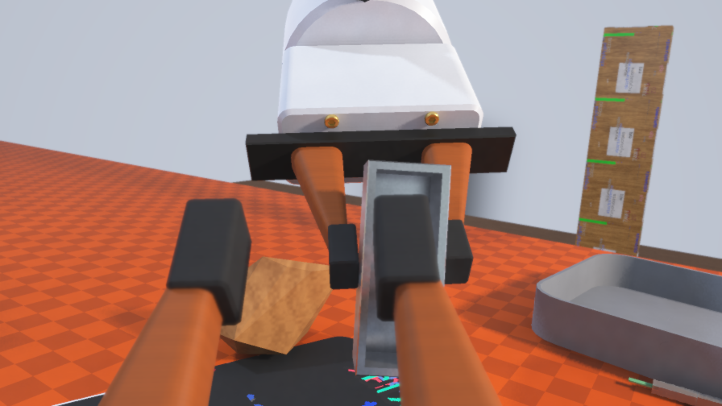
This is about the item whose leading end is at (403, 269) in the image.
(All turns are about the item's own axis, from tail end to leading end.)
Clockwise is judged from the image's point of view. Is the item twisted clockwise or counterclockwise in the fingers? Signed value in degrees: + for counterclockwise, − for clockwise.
-5.6
